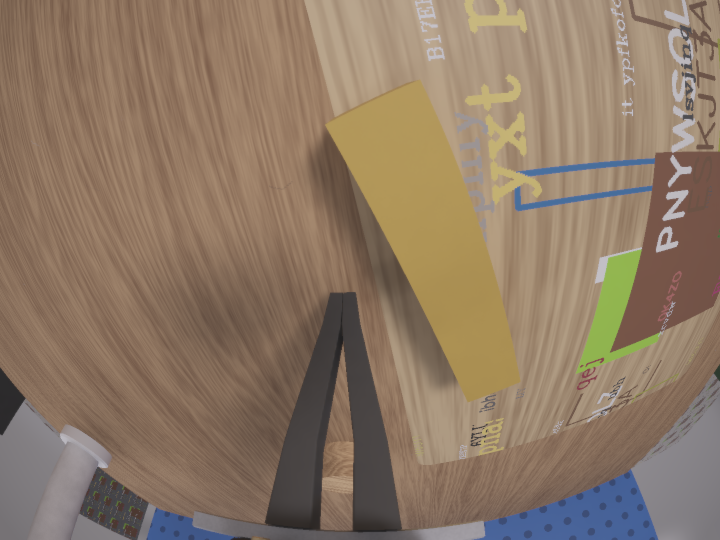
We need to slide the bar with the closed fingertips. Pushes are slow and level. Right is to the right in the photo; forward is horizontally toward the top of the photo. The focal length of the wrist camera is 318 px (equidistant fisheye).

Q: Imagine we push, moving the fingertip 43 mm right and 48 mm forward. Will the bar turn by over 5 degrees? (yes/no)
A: yes
